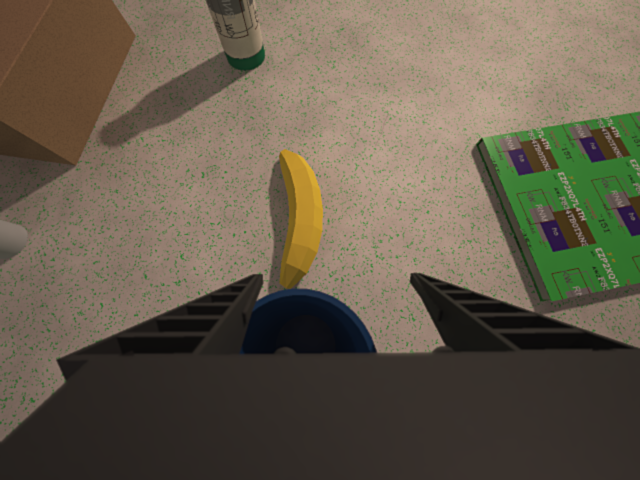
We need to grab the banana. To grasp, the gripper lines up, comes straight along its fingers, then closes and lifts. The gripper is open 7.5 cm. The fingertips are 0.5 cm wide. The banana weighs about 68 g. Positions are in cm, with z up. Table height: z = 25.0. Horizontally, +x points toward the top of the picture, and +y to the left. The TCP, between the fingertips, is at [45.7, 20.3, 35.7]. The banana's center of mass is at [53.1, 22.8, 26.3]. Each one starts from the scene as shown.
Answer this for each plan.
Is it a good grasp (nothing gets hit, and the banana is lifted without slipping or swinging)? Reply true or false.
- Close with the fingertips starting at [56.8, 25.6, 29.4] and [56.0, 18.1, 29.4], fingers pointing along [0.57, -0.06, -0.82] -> false
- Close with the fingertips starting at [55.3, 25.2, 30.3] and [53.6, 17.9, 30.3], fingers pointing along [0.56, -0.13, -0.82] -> false
